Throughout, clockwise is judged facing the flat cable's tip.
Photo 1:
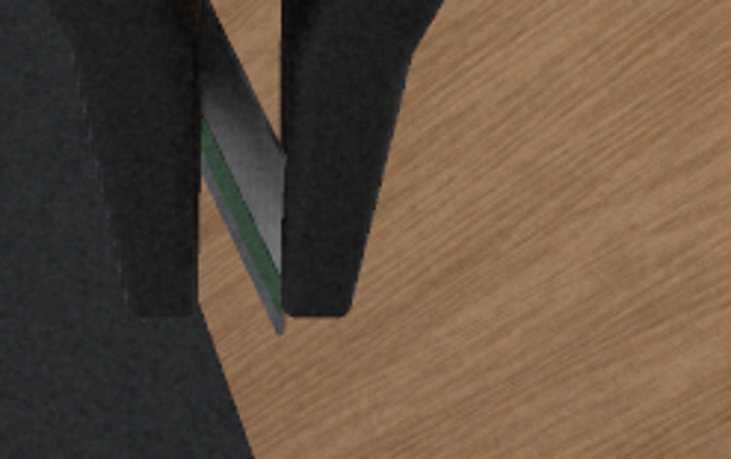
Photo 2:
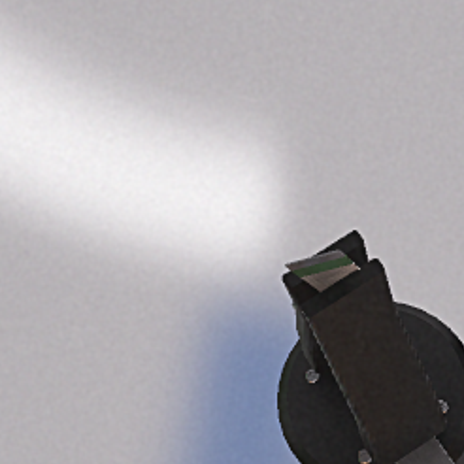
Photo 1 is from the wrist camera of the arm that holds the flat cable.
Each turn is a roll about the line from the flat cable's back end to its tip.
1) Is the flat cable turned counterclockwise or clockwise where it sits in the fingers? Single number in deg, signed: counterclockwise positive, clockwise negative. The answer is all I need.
-24
